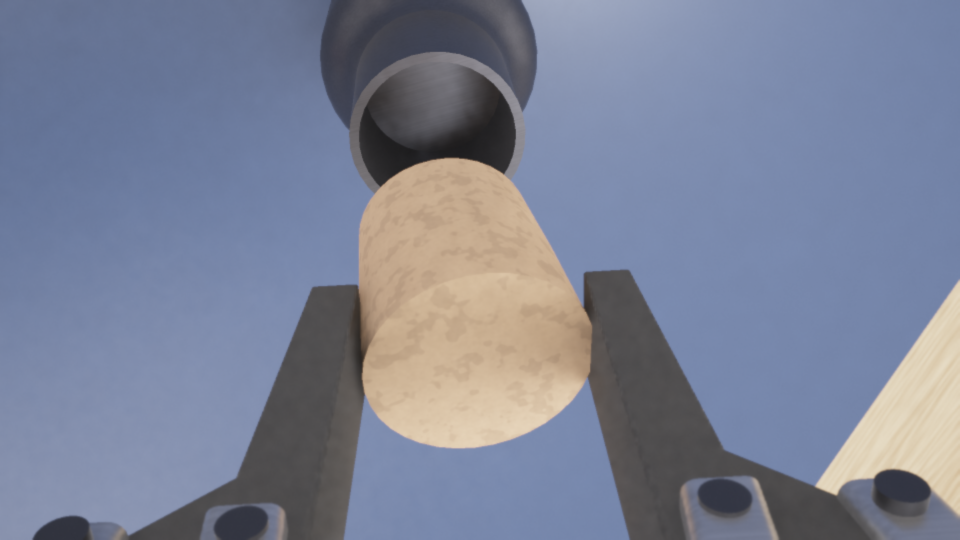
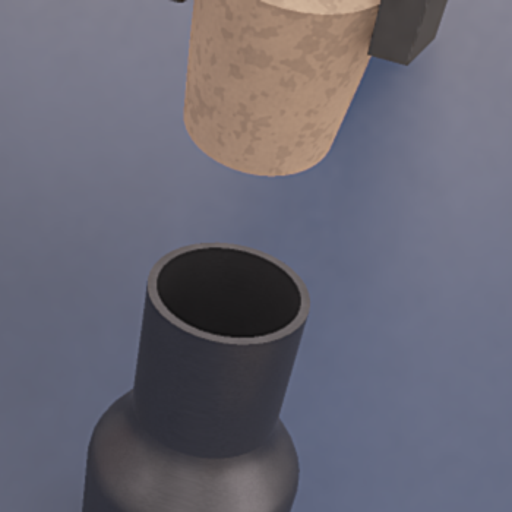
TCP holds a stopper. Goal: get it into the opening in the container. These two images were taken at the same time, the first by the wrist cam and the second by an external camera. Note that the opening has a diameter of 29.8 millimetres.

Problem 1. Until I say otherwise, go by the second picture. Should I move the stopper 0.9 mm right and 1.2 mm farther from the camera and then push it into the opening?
No. Tilt the stopper's rear end 3 deg left and 10 deg farther from the camera, pivoting on its leading end. Then make that move, and slide it straight in.
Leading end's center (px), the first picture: (444, 232)
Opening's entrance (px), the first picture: (437, 138)
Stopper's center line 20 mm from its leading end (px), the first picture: (466, 314)
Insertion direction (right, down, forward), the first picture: [-0.08, -0.48, 0.87]
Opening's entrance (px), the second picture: (228, 290)
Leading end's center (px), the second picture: (258, 122)
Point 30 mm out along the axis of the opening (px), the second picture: (257, 154)
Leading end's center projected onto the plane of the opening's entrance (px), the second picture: (223, 293)
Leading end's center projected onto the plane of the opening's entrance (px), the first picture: (435, 146)
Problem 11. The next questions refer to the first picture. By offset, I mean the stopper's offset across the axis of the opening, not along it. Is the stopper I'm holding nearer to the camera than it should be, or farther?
It's farther than it should be.
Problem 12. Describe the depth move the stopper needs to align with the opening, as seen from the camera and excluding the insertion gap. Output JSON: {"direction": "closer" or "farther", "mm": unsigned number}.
{"direction": "closer", "mm": 1.4}
